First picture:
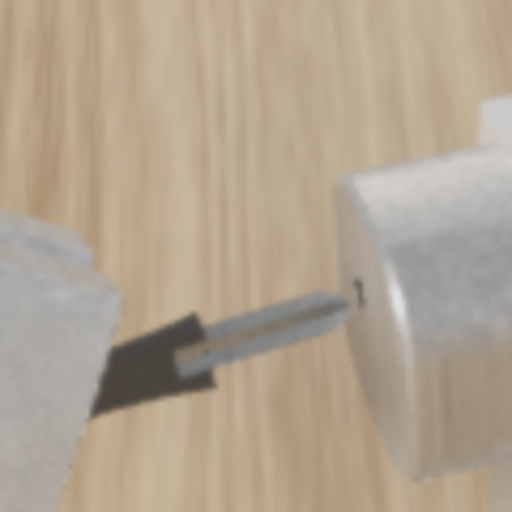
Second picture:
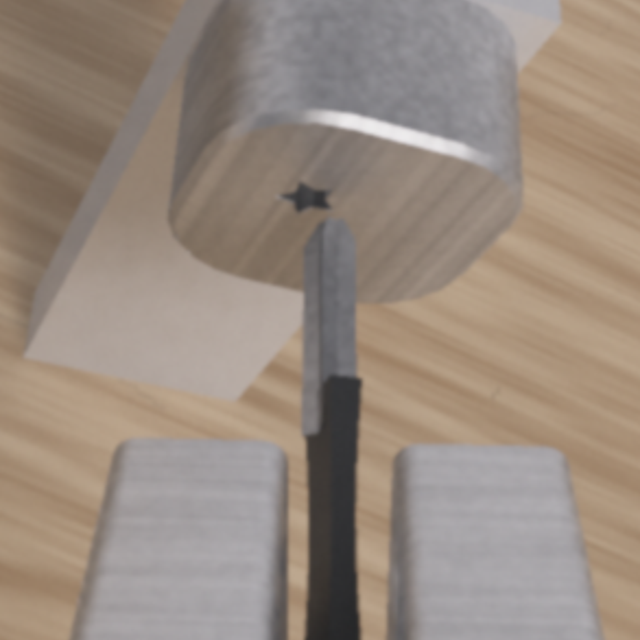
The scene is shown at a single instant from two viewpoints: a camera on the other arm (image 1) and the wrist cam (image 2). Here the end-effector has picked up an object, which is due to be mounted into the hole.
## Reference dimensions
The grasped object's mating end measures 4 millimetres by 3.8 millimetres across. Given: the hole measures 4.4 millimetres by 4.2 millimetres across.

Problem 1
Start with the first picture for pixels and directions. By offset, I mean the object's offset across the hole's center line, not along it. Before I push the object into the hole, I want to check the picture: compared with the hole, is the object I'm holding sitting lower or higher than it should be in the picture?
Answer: lower

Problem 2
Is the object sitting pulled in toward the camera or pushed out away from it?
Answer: Pulled in toward the camera, 1.6 mm.

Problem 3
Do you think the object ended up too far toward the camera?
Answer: Yes

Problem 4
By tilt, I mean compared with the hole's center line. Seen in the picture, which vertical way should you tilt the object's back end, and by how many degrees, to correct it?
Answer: Up, 5°

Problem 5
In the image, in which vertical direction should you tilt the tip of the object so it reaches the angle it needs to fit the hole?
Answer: Down

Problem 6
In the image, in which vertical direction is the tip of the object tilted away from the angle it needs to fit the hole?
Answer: Up
